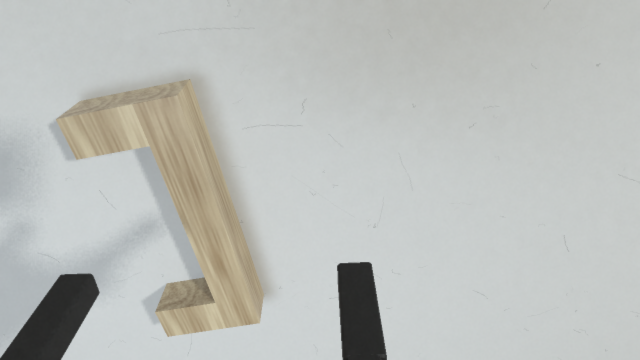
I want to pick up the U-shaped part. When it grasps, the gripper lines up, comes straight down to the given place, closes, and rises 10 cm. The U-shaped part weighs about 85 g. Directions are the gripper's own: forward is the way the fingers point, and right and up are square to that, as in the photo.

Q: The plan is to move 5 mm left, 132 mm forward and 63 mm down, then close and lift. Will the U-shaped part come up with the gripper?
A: No.

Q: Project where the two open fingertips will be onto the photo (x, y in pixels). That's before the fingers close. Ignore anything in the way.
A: (213, 210) and (322, 205)
